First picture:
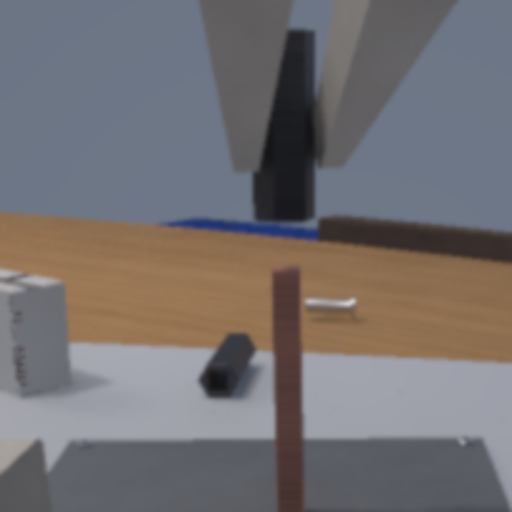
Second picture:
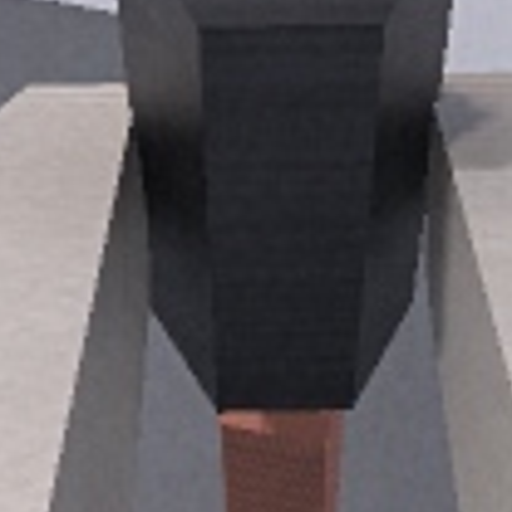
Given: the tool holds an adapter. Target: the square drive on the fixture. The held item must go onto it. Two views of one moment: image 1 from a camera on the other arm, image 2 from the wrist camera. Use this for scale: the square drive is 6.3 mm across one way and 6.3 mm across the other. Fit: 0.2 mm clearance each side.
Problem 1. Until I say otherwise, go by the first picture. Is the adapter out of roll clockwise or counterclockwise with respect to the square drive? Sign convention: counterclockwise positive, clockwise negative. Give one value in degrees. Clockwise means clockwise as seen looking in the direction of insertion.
14
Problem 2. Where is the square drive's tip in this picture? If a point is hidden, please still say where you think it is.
[286, 268]
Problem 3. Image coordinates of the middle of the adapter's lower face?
[284, 219]
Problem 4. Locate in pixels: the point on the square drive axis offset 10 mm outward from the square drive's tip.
[285, 223]
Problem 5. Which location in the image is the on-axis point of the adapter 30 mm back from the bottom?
[283, 82]
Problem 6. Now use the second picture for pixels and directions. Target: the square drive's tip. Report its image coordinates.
[283, 382]
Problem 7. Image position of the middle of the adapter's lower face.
[281, 306]
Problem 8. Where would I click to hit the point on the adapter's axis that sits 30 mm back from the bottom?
[285, 33]
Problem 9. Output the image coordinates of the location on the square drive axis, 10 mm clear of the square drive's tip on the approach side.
[284, 315]
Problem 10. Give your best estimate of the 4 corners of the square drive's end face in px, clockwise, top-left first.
[242, 322], [349, 343], [326, 445], [217, 422]
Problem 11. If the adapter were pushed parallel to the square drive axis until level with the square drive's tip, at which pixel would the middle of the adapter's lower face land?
[281, 380]
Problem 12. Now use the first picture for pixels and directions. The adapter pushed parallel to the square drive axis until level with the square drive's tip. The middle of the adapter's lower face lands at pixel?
[285, 268]
